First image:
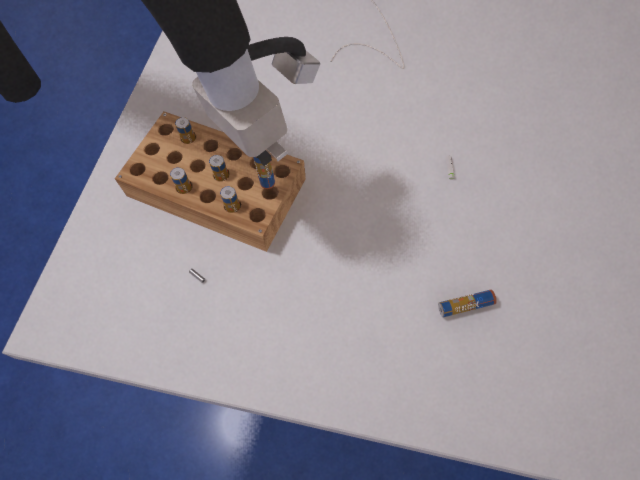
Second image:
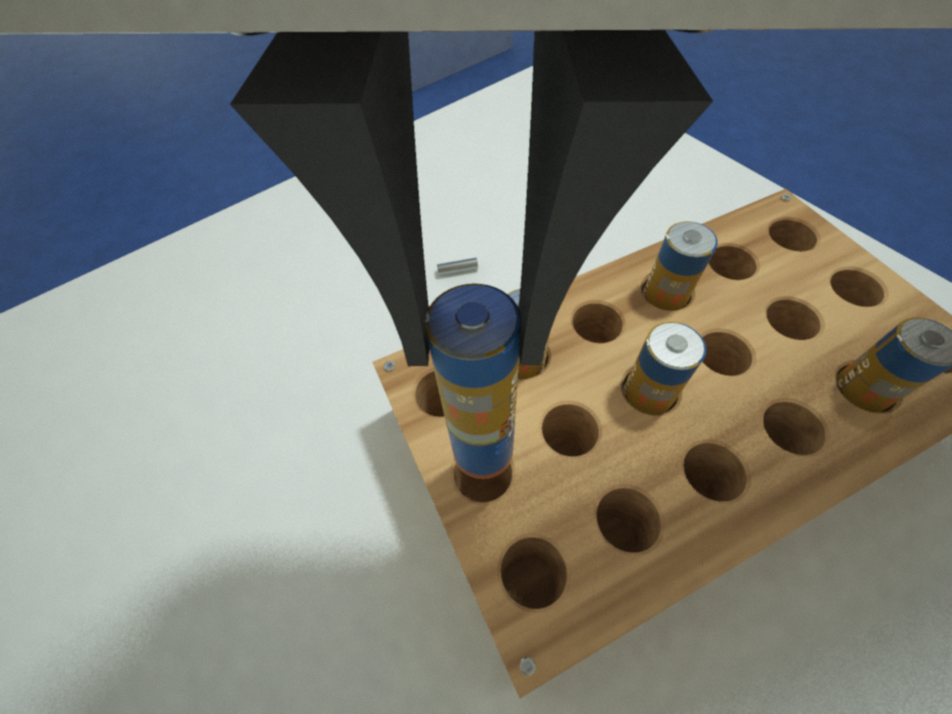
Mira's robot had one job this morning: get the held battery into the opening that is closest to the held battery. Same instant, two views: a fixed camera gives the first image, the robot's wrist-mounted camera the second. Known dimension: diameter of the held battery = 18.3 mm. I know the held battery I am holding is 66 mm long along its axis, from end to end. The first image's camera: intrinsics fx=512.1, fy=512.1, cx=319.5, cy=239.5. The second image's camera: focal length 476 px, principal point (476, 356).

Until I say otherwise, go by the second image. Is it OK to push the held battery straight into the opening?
No. Shift the held battery 0.7 mm left. Then guide it straight in.
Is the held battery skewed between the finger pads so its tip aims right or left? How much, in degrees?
Right, 2.4 degrees
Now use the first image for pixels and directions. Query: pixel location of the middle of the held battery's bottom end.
(267, 182)
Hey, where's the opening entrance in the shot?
(269, 192)
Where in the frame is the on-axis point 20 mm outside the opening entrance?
(268, 183)
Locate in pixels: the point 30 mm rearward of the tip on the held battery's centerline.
(264, 169)
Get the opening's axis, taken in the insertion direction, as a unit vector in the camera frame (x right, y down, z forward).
[0.03, 0.45, 0.89]
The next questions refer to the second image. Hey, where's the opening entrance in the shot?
(482, 471)
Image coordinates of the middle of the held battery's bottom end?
(483, 449)
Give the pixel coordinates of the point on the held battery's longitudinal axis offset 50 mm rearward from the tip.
(476, 361)
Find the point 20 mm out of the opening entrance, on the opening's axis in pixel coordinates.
(480, 450)
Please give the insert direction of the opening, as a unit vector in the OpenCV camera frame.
[0.04, 0.53, 0.85]
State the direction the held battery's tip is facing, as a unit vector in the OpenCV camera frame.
[0.04, 0.54, 0.84]
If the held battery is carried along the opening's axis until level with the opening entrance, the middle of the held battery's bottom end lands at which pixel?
(484, 471)
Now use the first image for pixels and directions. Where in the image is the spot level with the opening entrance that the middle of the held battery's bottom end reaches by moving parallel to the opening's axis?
(269, 191)
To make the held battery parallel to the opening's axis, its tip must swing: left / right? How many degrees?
Left, 0.8 degrees
